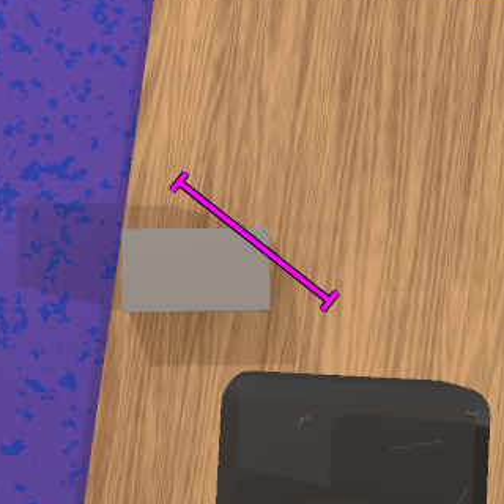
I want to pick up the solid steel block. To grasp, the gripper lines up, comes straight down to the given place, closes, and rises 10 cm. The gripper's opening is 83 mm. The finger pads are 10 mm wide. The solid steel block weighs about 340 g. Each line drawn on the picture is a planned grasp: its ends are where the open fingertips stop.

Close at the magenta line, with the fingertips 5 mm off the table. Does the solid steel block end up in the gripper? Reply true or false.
false
